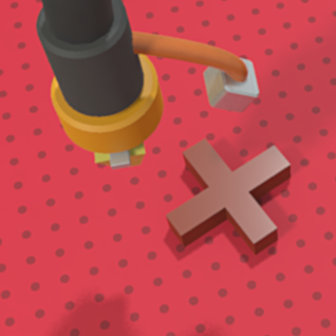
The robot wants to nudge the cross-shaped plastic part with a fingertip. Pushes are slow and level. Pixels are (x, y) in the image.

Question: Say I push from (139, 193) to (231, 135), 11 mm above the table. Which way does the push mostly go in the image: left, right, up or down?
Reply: right

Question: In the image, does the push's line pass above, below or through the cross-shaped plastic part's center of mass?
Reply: Above it

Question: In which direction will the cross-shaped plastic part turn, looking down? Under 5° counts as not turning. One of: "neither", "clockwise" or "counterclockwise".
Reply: clockwise
